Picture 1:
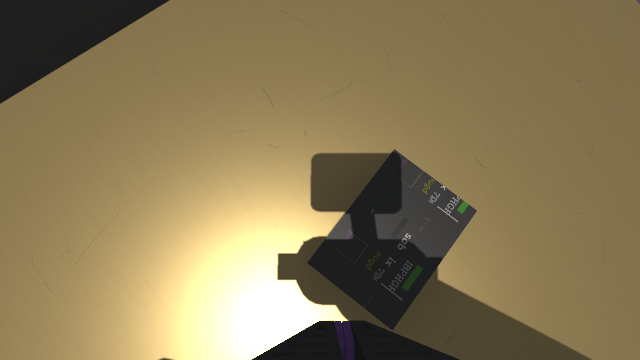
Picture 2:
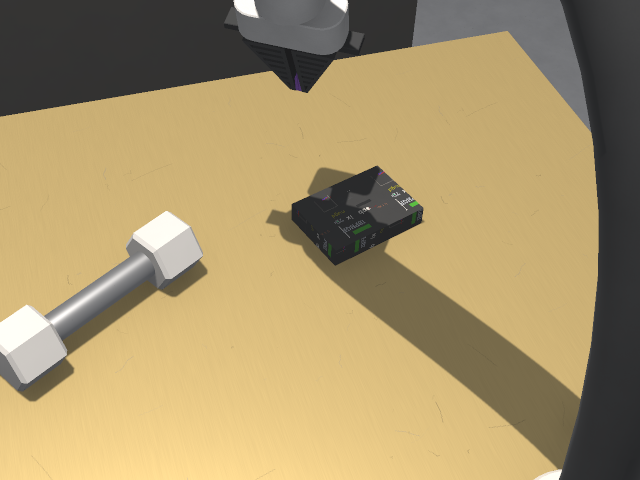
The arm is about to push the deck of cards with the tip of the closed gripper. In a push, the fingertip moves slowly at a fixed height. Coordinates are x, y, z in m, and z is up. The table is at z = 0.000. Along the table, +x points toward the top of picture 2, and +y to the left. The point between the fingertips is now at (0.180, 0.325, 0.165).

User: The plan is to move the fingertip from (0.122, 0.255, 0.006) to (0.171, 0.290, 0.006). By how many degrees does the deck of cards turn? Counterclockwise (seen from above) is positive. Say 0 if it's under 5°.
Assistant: -23
